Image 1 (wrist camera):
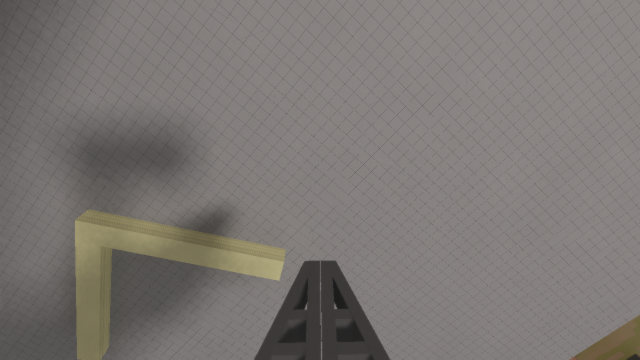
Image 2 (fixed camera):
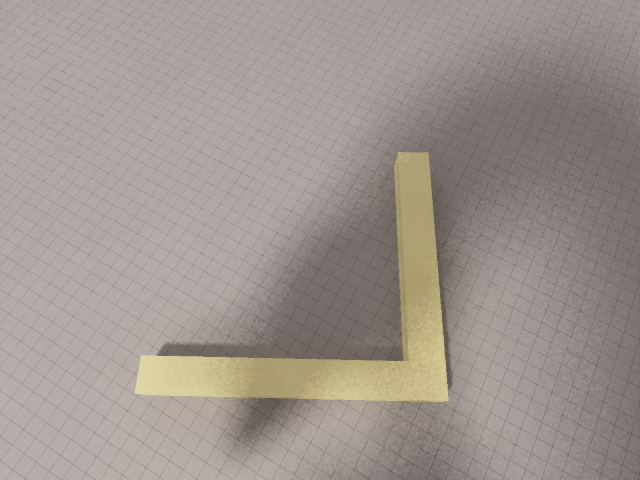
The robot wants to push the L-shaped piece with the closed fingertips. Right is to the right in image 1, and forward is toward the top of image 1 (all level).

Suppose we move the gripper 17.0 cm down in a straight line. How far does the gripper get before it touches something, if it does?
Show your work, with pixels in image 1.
Path of the gripper's tip: (320, 270) to (318, 130)
Height above the table: 15.9 cm to -1.0 cm
After 16.1 cm, a finger hits the table at (323, 128).
Answer: About 16.1 cm
